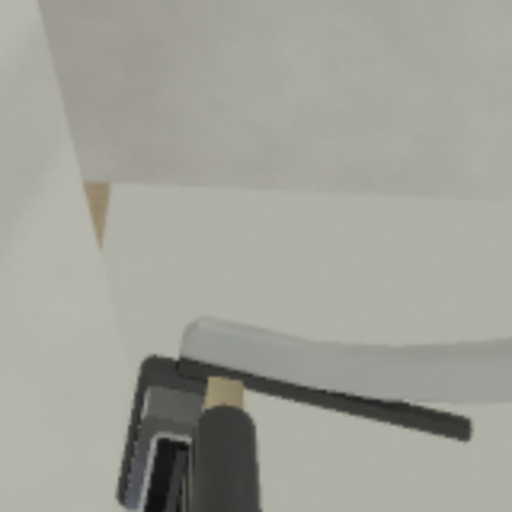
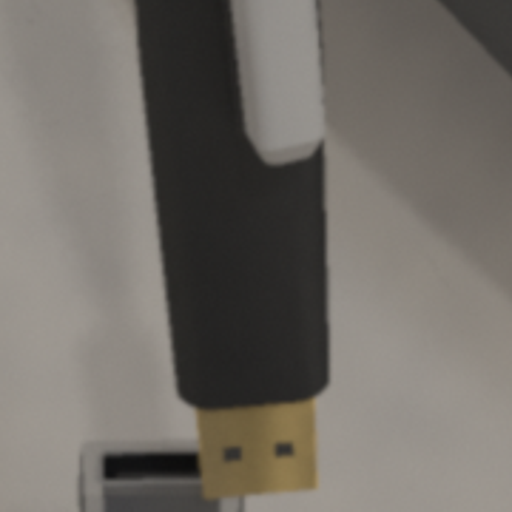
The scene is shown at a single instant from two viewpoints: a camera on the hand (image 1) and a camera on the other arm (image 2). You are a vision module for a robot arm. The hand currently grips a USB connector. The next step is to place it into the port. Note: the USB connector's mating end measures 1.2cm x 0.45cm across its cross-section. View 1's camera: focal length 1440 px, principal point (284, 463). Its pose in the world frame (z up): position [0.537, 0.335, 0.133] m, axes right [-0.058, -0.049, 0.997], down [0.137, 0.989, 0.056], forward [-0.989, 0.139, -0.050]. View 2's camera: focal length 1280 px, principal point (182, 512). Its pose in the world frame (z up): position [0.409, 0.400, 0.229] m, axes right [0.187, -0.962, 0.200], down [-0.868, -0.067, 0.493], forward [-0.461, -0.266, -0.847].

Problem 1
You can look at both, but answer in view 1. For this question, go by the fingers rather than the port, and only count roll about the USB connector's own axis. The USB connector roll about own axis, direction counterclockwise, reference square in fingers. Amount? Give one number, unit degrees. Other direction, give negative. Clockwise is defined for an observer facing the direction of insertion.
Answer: -12
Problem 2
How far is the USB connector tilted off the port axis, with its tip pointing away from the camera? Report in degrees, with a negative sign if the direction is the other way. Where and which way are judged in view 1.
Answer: -5
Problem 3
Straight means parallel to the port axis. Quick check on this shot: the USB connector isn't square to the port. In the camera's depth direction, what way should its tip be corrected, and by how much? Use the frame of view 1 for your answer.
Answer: Away from the camera, 5°
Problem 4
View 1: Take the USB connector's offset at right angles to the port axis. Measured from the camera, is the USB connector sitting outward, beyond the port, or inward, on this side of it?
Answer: Inward
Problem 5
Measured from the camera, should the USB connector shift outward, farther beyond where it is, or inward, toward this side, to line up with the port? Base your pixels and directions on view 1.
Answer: Outward
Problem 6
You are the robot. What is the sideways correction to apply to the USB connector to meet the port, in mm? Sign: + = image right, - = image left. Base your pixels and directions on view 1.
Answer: -5.9 mm
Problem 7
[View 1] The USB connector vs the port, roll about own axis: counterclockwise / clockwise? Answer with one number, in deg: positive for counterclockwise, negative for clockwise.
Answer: 0
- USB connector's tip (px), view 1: (217, 419)
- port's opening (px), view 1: (168, 484)
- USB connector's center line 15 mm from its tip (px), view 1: (218, 471)
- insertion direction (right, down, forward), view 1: [-0.04, -0.35, 0.94]
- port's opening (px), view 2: (161, 466)
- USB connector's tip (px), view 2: (259, 483)
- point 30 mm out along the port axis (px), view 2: (156, 205)
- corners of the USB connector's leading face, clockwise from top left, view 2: (202, 475), (314, 465), (318, 491), (204, 501)
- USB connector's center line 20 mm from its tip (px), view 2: (248, 317)
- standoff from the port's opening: 0.7 mm
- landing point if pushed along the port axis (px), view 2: (259, 488)
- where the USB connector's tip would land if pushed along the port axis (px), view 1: (217, 418)
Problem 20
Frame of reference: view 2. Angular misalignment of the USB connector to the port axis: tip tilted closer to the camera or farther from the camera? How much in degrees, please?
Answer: 2° farther
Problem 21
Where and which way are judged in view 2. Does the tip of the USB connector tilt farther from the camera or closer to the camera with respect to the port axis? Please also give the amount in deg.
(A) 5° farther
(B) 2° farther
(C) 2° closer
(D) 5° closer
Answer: B
